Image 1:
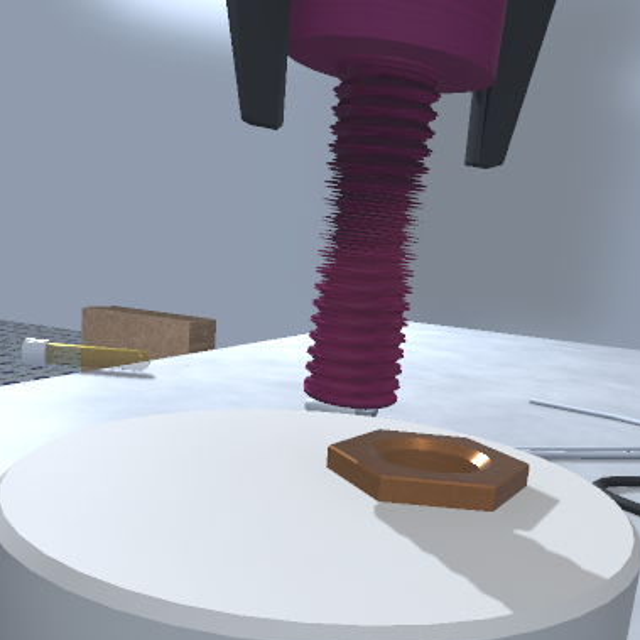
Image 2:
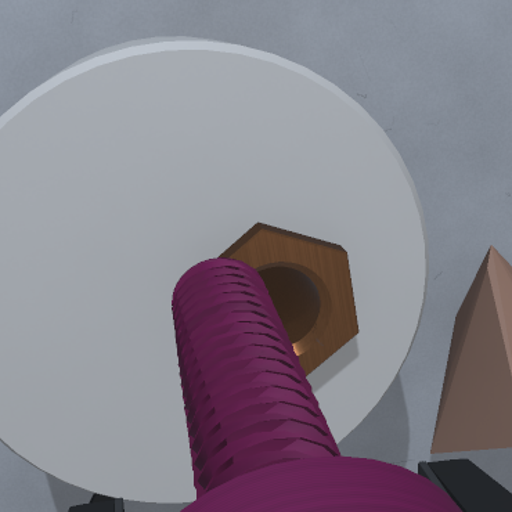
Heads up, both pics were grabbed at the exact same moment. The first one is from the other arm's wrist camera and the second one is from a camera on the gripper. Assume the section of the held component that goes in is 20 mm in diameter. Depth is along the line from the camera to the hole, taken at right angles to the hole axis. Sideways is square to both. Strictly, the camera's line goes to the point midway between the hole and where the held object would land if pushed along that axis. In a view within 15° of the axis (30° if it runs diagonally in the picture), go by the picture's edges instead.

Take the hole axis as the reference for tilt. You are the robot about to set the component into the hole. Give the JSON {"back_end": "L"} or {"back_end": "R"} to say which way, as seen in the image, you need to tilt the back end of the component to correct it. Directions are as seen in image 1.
{"back_end": "L"}

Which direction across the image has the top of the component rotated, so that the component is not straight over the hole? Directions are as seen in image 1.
Right

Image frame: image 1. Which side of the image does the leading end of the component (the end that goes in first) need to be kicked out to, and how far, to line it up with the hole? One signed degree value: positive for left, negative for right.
-2°

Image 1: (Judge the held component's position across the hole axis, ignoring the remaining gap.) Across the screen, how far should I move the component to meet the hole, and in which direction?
17.4 mm to the right

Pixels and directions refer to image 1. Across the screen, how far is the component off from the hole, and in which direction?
17.4 mm to the left

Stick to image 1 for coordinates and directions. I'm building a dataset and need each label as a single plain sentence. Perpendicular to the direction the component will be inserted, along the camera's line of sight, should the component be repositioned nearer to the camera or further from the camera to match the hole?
It should be repositioned nearer to the camera.

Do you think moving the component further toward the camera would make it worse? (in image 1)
No

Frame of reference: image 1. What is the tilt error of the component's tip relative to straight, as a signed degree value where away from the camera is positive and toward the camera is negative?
+4°

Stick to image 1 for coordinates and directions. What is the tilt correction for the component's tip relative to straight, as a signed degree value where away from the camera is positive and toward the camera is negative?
-4°
